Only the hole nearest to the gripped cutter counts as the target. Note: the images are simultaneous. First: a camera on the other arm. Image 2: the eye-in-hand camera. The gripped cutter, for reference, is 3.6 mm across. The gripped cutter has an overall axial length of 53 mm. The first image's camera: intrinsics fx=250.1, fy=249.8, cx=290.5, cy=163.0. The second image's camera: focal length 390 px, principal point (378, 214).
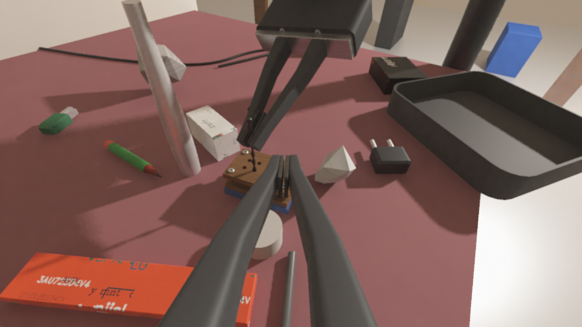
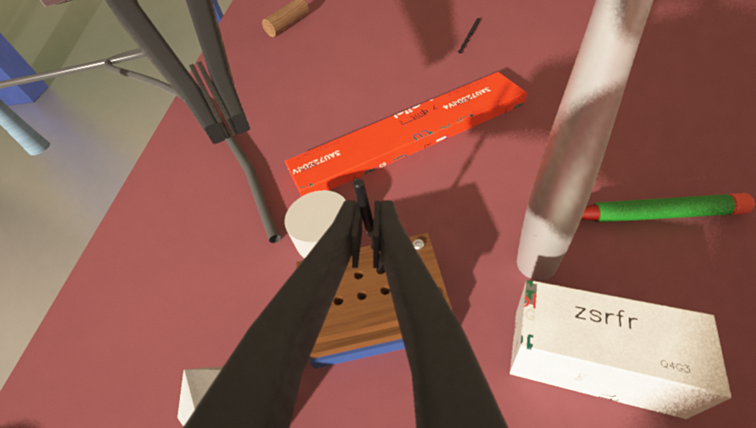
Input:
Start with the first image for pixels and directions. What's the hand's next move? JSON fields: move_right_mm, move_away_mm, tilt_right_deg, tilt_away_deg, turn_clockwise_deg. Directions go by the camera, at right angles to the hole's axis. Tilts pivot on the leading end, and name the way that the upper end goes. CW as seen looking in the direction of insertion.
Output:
{"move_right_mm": -0.1, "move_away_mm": 0.0, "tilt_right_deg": 0, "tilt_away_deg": 0, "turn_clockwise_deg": 0}
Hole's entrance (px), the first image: (254, 170)
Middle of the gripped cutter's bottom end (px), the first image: (254, 170)
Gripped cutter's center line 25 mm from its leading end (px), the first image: (252, 148)
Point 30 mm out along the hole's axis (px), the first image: (251, 143)
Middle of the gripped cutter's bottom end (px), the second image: (381, 270)
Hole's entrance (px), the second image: (381, 270)
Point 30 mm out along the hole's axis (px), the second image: (370, 227)
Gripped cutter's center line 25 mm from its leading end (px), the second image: (371, 235)
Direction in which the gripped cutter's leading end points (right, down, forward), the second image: [0.14, 0.62, 0.77]
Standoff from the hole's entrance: 0.2 mm
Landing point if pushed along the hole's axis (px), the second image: (381, 270)
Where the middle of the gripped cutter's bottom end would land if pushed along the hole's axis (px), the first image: (254, 170)
